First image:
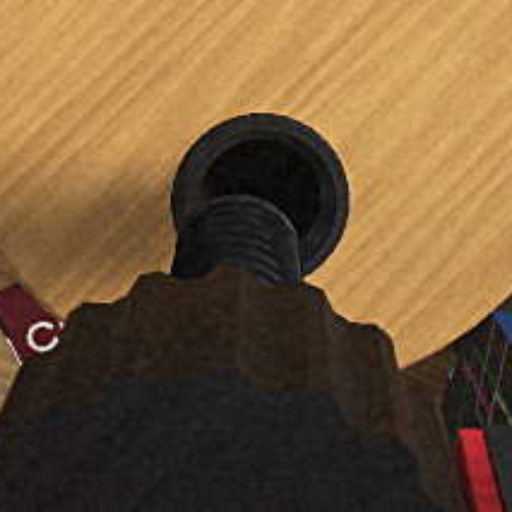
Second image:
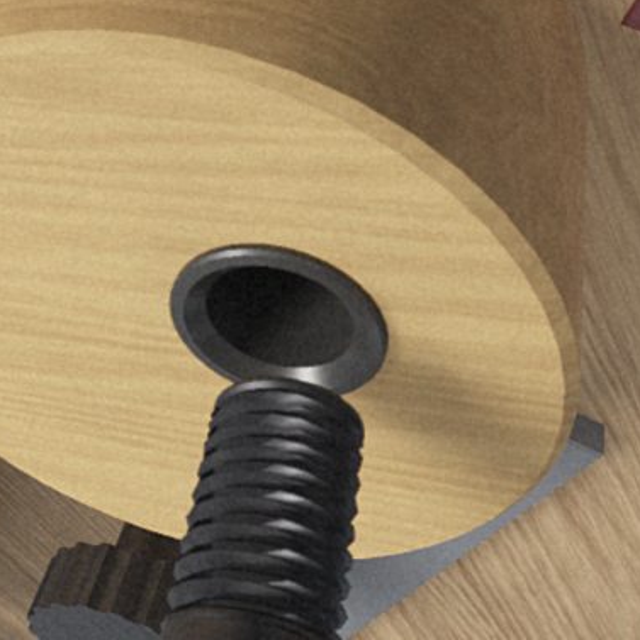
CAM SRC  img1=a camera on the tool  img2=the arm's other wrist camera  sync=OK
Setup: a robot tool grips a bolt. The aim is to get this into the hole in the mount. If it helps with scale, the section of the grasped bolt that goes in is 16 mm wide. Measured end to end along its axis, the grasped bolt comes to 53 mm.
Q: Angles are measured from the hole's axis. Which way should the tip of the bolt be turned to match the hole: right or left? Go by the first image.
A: Left

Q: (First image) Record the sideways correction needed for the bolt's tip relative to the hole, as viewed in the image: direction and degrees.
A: Left, 6°

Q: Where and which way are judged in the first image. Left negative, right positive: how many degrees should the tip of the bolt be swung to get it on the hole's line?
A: -6°

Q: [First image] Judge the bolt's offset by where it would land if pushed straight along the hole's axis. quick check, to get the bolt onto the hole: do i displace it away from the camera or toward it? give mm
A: toward the camera, 1 mm

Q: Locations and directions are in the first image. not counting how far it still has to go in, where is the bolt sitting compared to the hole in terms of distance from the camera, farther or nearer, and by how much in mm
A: farther, 1 mm

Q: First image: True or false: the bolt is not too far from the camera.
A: False

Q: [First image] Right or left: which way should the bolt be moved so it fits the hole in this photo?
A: right

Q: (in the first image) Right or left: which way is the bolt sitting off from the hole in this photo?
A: left

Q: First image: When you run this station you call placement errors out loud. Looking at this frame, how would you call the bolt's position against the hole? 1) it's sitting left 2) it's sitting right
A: 1
